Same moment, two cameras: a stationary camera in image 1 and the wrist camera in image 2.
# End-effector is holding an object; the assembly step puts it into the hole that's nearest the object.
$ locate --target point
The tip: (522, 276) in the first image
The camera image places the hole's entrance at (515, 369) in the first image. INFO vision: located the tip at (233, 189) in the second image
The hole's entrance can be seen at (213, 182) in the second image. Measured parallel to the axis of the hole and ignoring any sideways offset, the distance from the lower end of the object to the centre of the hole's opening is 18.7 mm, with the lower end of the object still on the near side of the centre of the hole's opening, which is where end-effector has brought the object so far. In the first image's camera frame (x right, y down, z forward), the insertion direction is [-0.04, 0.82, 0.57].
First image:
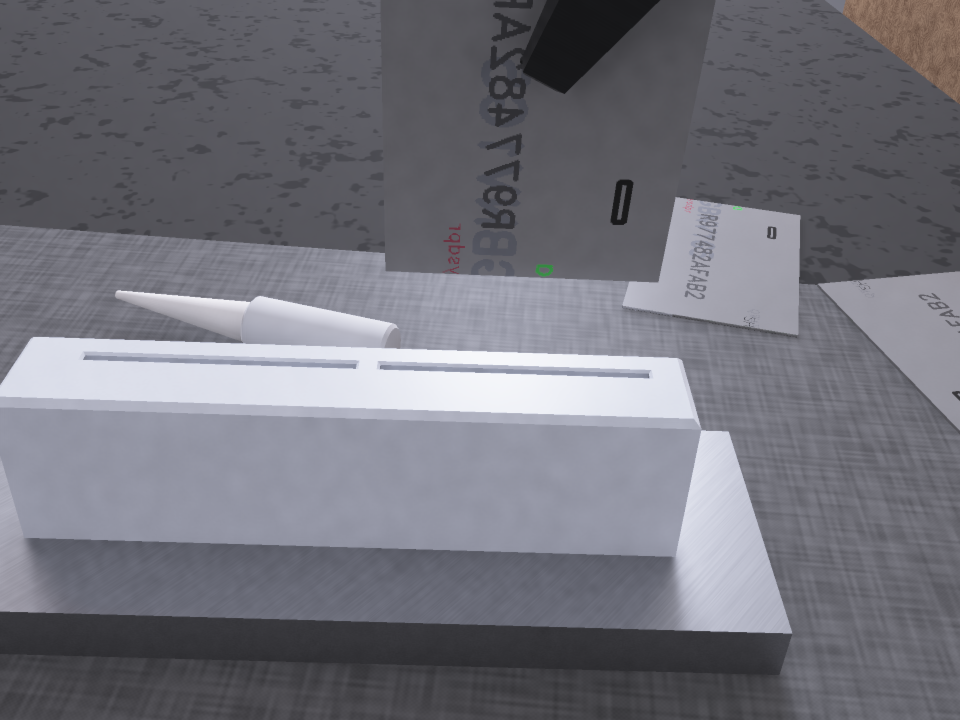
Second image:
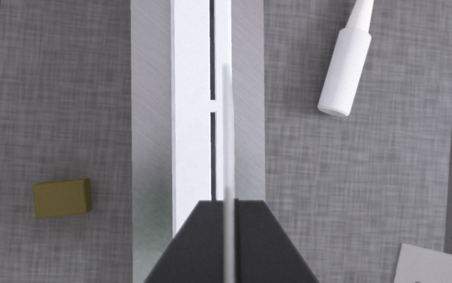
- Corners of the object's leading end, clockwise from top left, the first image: (392, 269), (650, 280), (651, 282), (392, 272)
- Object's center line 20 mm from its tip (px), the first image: (530, 189)
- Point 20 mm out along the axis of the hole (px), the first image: (521, 284)
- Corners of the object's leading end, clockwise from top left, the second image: (231, 114), (234, 114), (235, 263), (232, 263)
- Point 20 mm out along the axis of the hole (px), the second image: (217, 188)
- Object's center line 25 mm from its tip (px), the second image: (232, 200)
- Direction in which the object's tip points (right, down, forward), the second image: [0.01, 0.00, 1.00]
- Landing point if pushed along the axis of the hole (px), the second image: (227, 183)
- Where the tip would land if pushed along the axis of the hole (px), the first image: (516, 354)
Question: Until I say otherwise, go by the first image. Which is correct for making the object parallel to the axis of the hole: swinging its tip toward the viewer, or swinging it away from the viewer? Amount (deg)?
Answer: 7° toward
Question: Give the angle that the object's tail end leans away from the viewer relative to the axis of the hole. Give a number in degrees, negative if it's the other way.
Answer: -7
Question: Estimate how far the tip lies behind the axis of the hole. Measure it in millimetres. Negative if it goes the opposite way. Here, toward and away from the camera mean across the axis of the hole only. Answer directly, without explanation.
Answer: +5.6
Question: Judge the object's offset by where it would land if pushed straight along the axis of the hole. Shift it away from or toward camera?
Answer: Toward
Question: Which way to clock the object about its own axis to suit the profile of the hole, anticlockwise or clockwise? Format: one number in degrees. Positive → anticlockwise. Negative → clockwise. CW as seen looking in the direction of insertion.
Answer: 0
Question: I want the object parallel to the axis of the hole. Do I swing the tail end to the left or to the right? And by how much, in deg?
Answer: 1° left
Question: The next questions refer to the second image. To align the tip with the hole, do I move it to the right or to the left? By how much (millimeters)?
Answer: 5.6 mm left
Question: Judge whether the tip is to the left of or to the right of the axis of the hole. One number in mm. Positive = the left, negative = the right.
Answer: -5.6
